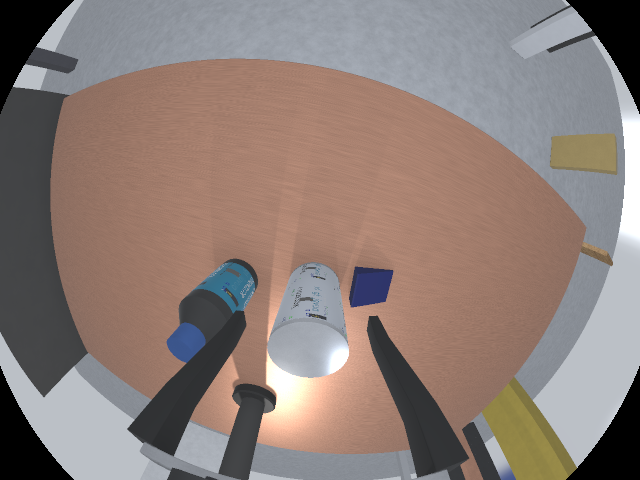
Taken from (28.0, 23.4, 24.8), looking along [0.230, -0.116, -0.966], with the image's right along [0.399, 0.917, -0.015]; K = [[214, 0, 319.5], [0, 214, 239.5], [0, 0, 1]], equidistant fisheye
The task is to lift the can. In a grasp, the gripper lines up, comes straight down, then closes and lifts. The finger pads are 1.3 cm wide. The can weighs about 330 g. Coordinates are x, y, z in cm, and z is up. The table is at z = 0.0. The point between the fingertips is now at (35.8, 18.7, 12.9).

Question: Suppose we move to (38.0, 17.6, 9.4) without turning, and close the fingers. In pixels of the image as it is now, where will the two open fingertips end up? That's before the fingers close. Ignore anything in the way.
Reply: (259, 318) and (356, 321)

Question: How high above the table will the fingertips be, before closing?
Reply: 9.4 cm

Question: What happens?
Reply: It's held firmly, and lifts cleanly.

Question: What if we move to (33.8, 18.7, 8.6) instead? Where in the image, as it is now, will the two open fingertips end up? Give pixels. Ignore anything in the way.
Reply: (249, 271) and (350, 274)

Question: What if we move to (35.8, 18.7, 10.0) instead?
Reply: (256, 298) and (361, 302)

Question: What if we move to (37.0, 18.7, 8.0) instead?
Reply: (268, 298) and (362, 300)

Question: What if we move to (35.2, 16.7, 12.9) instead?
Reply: (220, 317) and (338, 326)

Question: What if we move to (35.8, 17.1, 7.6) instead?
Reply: (249, 290) and (340, 294)

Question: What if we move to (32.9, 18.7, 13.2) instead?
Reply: (222, 285) and (354, 292)

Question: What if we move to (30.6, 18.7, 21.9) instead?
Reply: (100, 335) and (367, 393)

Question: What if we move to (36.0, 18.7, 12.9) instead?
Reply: (246, 320) and (368, 325)
